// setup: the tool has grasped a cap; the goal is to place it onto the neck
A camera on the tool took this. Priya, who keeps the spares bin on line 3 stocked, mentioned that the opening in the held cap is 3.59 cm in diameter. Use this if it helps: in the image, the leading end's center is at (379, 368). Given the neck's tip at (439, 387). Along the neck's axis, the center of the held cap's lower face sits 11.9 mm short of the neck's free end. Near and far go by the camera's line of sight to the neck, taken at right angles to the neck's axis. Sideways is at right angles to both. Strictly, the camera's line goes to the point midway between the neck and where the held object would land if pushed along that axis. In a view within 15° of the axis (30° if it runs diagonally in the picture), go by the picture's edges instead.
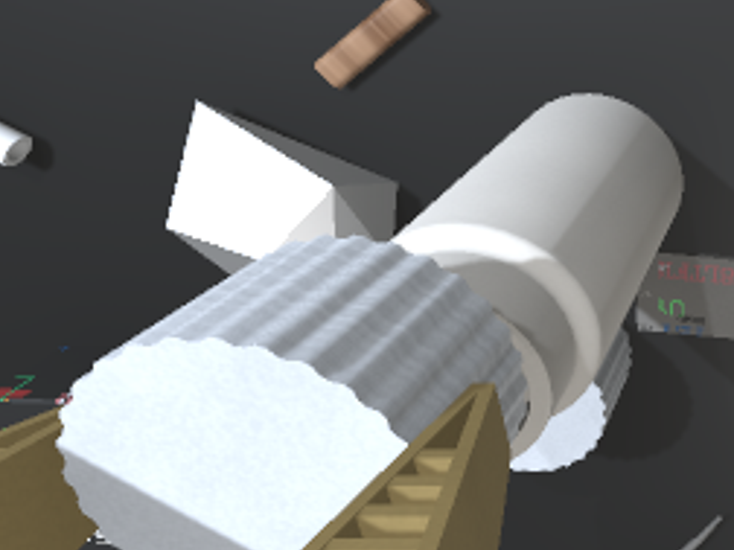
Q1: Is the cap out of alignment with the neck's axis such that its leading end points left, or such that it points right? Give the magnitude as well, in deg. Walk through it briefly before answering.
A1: Leading end at (379, 368)
20 mm back along its center line: (298, 449)
If it were straight, that would be at (306, 452)
The difference has a component of 7.8 px left
At about 8.87 px/mm, that's 7.8 / 8.87 = 0.9 mm
Its tail end leans asin(0.9 / 20) = 3° that way, so its leading end points right
=> 3° right
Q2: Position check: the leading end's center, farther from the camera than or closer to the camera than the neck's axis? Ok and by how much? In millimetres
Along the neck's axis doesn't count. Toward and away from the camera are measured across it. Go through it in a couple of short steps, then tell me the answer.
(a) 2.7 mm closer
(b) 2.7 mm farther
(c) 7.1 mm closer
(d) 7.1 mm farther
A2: Leading end at (379, 368), neck at (439, 387)
Gap along the axis ≈ 11.9 mm
Pushed straight on, it lands at (415, 328)
Its miss has a component of 37.2 px closer to the camera
Scale that way ≈ 5.23 px/mm
Offset = 37.2 / 5.23 = 7.1 mm
=> c
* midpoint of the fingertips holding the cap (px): (321, 418)
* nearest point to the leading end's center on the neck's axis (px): (407, 430)
